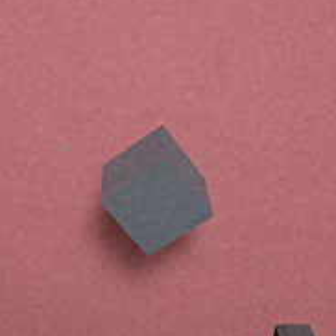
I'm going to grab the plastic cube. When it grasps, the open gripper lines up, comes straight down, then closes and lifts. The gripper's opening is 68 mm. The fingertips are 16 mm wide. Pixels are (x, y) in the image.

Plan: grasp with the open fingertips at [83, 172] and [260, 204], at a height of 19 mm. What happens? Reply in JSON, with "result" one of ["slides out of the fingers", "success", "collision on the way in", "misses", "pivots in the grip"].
{"result": "success"}
